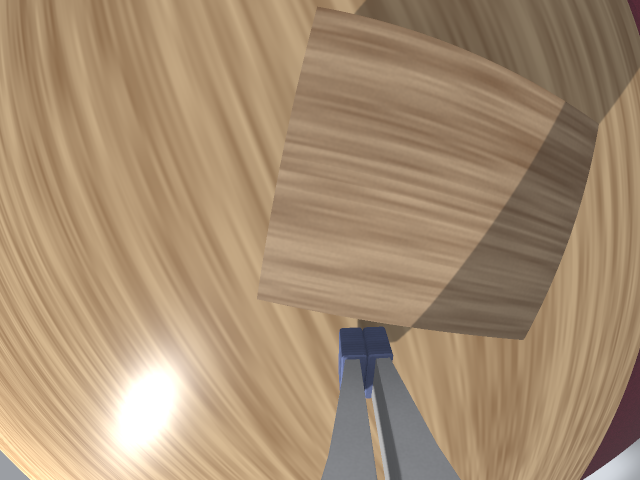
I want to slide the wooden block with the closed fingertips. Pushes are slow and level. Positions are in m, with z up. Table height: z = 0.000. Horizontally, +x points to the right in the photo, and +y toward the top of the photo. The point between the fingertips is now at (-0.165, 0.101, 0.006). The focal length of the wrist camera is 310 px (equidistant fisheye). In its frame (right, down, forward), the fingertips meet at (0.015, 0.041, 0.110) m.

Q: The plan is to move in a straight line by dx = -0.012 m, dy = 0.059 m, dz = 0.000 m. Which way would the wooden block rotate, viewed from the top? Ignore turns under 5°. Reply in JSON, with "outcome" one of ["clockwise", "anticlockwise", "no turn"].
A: {"outcome": "clockwise"}
